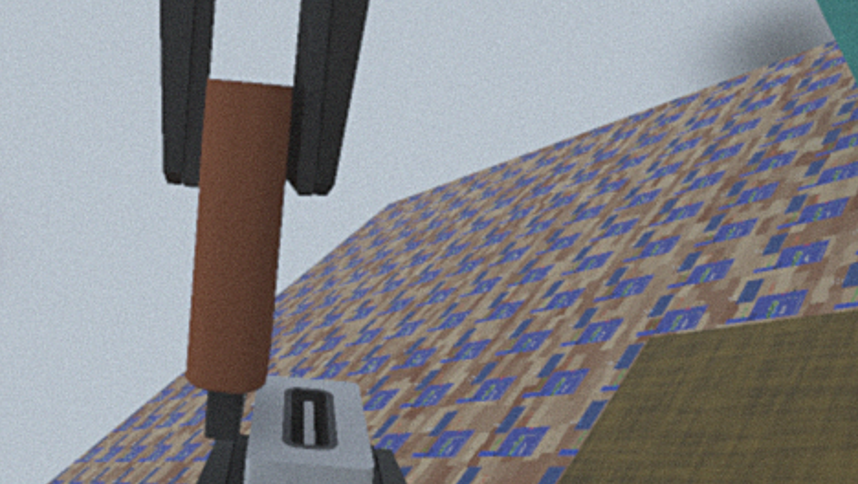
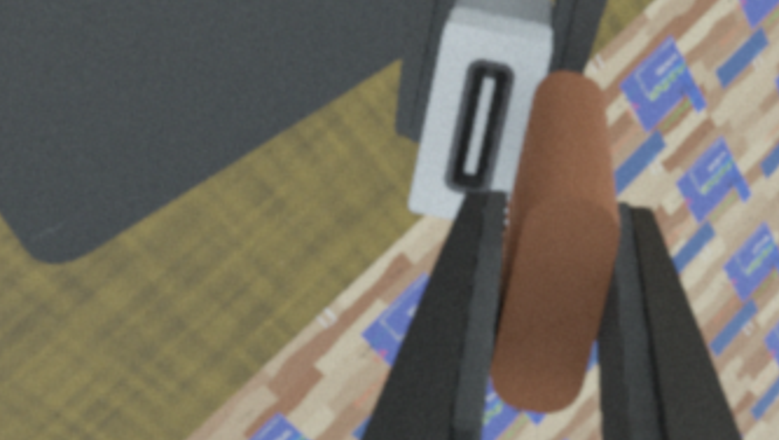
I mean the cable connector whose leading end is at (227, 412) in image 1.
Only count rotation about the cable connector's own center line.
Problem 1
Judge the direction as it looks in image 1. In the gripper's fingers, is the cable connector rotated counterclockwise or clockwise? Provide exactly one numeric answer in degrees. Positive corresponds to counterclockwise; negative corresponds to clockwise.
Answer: -7
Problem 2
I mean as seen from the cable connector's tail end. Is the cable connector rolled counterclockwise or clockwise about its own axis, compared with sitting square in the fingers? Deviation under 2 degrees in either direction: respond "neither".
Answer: Clockwise
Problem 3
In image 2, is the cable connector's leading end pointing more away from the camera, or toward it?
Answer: Away
